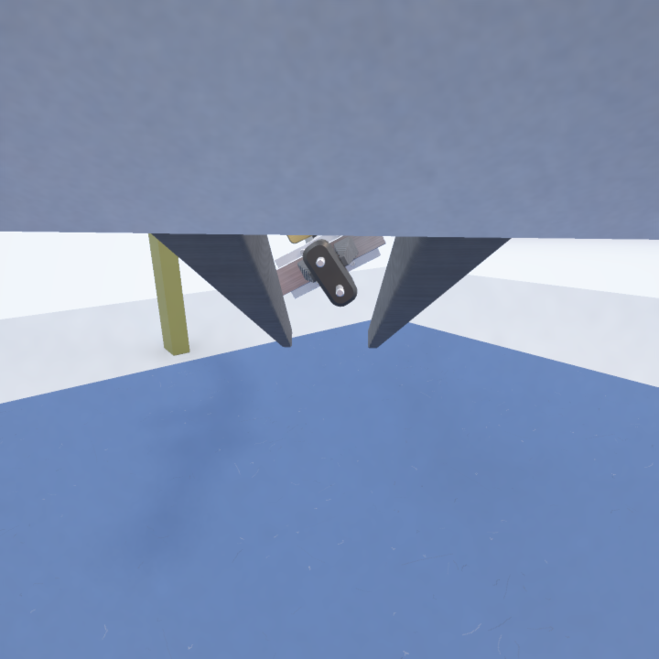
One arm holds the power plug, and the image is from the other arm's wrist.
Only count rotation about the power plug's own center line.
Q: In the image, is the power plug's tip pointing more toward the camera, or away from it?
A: toward
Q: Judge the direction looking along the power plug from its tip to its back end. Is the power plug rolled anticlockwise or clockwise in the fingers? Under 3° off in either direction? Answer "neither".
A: anticlockwise
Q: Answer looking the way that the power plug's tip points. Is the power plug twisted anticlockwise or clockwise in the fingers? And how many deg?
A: clockwise, 7°
